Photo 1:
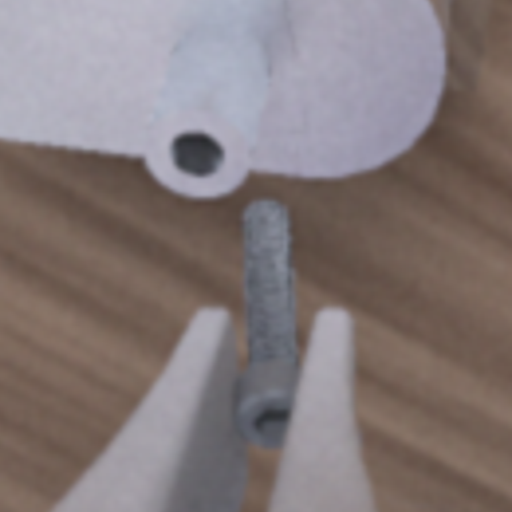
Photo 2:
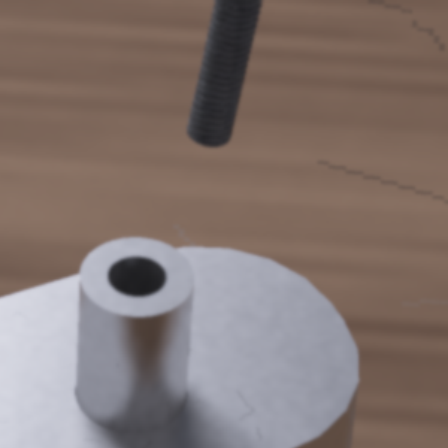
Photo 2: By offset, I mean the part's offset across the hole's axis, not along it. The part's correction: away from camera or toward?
Toward the camera.

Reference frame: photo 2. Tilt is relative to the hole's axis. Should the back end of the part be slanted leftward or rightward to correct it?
It should be slanted leftward.

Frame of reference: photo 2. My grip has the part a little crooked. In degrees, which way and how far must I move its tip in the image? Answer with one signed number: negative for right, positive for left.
-7.3°

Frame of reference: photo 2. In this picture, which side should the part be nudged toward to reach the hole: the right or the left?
It should be nudged toward the left.

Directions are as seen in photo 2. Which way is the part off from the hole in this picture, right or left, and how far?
Right, 4.0 mm

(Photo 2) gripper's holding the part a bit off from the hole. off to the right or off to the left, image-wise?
to the right

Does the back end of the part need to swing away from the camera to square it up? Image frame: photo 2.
No
